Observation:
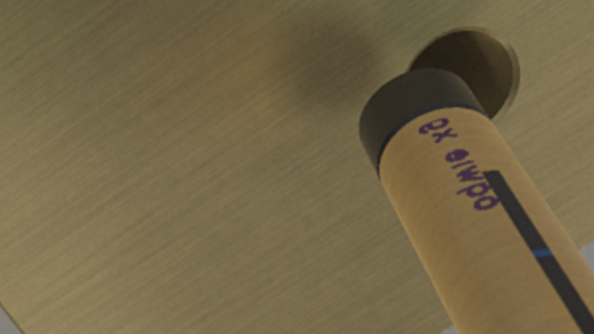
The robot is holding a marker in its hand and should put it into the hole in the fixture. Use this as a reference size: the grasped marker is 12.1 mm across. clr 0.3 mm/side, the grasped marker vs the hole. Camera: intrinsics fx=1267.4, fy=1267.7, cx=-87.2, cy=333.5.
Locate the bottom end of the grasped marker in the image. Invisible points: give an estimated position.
(412, 113)
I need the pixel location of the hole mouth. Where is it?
(460, 85)
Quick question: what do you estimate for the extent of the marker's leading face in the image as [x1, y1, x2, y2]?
[365, 72, 460, 153]
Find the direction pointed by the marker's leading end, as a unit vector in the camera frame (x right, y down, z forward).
[0.00, -0.64, 0.77]
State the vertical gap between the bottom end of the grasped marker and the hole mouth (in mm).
12.2 mm
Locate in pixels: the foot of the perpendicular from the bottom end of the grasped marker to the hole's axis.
(503, 112)
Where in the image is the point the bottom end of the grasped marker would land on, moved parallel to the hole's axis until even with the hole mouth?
(376, 86)
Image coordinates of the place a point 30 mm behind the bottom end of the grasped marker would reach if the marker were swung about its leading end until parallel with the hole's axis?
(532, 204)
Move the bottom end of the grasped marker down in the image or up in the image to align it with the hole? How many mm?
up, 0.1 mm
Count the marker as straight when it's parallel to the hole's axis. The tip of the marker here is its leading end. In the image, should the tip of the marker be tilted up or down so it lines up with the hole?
down
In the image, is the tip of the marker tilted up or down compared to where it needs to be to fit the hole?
up
